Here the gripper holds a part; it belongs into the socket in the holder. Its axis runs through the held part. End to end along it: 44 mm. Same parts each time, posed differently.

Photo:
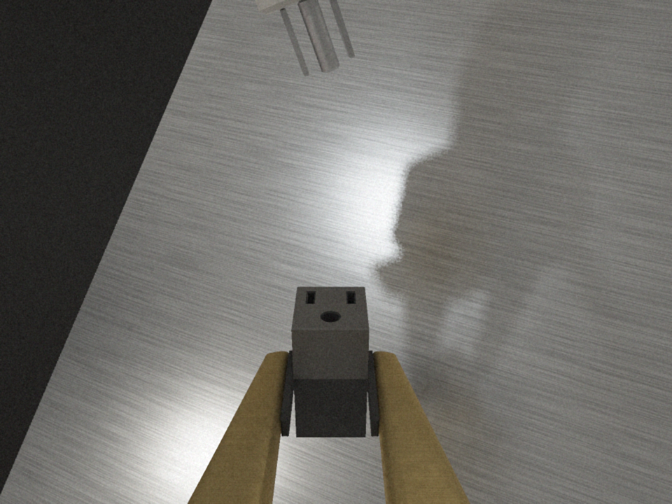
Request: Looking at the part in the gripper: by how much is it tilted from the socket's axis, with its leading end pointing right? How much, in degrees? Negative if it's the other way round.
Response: 20

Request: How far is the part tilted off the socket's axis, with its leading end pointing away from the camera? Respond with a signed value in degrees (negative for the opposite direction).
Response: 0

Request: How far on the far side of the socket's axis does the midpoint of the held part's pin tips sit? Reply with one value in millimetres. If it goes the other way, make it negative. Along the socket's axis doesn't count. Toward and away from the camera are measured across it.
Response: 4
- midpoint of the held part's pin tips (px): (330, 67)
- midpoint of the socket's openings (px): (330, 306)
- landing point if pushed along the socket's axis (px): (331, 298)

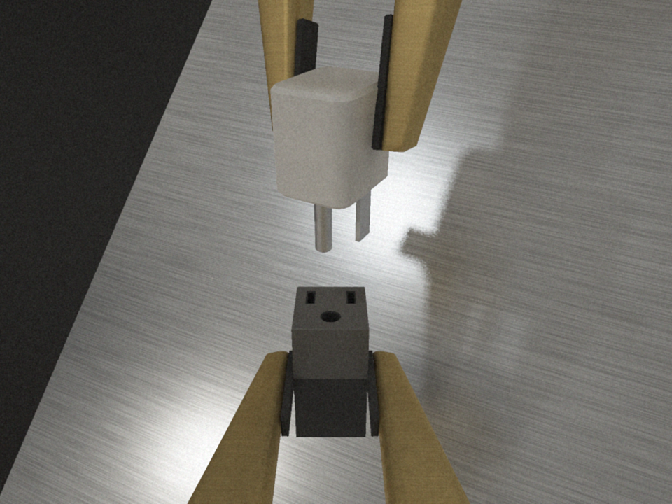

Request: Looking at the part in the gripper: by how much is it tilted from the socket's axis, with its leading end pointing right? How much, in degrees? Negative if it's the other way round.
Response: 0

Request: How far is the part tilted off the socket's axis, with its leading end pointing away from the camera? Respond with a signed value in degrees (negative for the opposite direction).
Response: 5

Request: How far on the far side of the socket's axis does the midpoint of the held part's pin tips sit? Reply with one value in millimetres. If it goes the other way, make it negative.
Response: -1
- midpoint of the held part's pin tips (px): (334, 240)
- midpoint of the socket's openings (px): (330, 306)
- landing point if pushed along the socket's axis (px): (334, 308)
